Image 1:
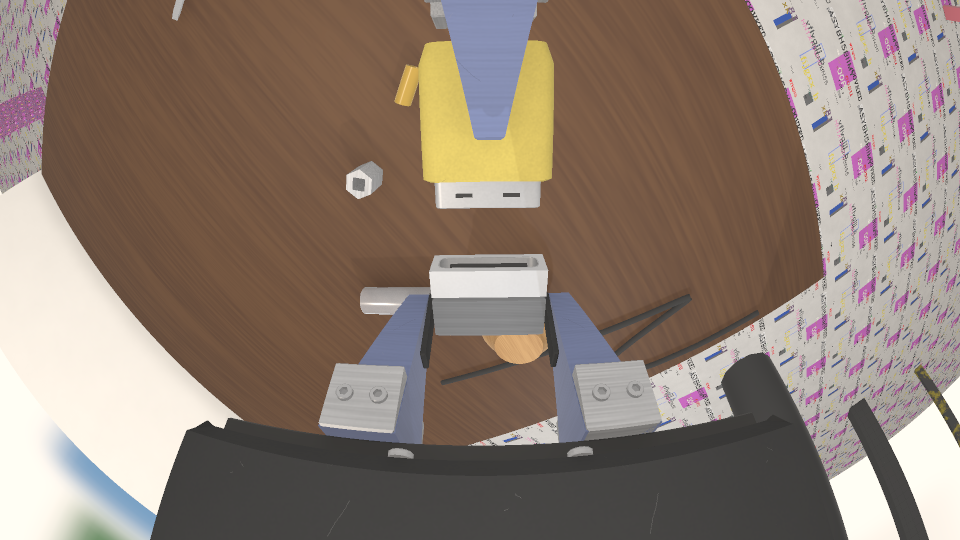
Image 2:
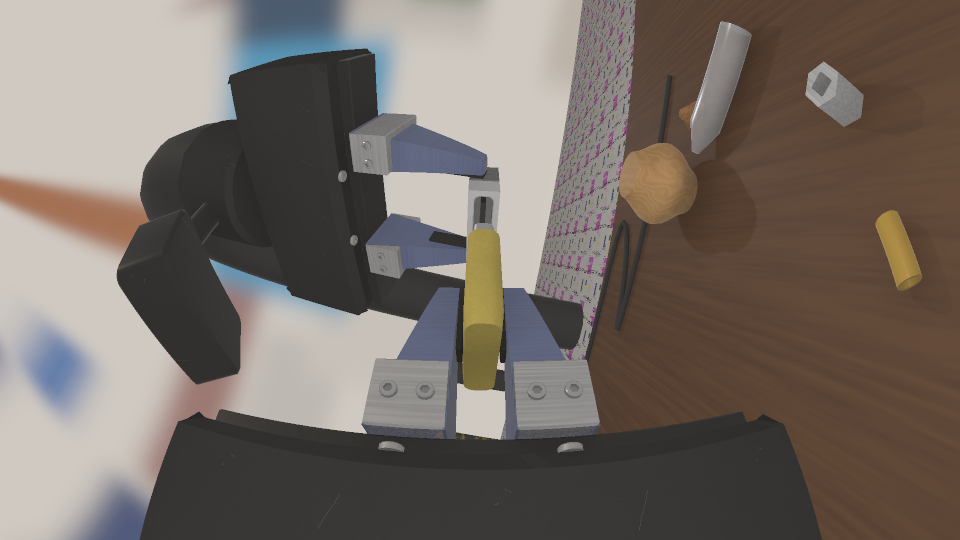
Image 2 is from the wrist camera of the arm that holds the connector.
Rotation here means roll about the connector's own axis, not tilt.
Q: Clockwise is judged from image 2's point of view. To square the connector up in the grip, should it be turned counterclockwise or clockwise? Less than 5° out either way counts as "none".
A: none
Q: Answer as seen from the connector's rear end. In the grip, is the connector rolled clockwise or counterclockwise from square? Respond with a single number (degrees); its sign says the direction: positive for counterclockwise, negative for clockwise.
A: -3
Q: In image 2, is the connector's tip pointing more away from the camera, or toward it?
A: Away
